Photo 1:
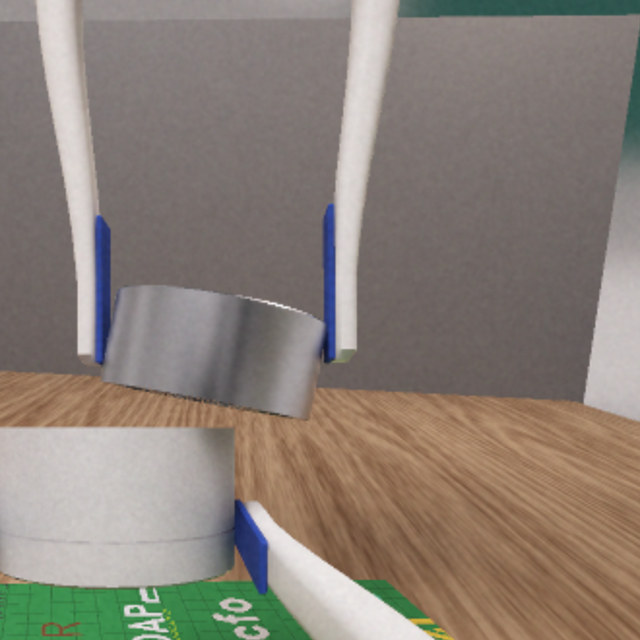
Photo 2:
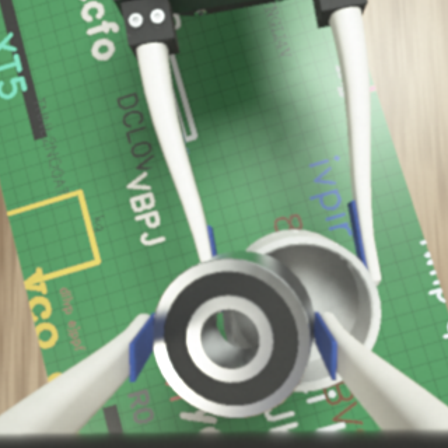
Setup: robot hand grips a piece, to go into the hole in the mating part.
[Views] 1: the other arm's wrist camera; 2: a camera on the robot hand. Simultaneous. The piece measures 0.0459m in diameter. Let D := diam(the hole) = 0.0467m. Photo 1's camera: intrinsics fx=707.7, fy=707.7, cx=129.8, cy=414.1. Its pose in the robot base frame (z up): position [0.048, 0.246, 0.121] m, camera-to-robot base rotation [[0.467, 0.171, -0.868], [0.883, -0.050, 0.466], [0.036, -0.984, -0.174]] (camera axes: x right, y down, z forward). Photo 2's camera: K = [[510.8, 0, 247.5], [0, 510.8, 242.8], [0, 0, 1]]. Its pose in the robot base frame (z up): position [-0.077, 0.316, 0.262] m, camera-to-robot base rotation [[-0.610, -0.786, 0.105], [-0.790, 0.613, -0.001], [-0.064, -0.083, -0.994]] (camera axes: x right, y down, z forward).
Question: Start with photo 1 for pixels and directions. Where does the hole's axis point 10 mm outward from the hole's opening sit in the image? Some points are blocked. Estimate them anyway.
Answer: (115, 382)
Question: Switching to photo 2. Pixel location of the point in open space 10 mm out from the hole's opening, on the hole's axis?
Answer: (305, 322)
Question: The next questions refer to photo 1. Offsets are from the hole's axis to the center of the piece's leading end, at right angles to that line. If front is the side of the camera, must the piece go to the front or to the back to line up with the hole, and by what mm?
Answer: To the back, 1.8 mm.
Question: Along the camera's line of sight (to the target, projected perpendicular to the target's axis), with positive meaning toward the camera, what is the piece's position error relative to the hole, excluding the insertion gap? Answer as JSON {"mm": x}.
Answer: {"mm": 1.8}
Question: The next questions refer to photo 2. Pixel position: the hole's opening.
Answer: (301, 315)
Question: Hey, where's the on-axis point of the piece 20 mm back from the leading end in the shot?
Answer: (229, 339)
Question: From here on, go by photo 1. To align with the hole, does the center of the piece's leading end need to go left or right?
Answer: Left
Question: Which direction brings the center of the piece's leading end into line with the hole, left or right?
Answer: Left
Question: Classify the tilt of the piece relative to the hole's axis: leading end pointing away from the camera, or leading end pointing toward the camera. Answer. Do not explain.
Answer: Away
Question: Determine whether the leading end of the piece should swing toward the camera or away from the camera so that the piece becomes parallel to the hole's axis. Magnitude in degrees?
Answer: Toward, 2 degrees
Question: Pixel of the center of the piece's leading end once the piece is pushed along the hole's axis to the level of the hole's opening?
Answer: (203, 427)
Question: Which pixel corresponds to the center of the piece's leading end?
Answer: (203, 401)
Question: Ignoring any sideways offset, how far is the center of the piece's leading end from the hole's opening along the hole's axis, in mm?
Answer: 5.7 mm
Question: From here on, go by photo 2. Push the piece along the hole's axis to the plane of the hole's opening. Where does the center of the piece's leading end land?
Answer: (243, 317)
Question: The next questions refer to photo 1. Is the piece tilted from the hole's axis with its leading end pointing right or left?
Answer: Left
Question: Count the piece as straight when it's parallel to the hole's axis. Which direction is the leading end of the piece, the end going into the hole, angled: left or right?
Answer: left
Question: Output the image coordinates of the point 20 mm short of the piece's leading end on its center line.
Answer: (220, 310)
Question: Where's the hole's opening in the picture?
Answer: (115, 427)
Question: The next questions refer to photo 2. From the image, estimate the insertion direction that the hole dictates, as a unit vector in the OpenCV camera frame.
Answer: [-0.01, -0.10, 0.99]
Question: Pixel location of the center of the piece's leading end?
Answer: (243, 321)
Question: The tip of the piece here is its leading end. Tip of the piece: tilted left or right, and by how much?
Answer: Right by 11°
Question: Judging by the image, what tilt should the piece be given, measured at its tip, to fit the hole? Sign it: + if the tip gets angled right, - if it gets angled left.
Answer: -11°
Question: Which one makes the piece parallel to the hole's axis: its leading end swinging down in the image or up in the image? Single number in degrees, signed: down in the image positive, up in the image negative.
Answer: 0
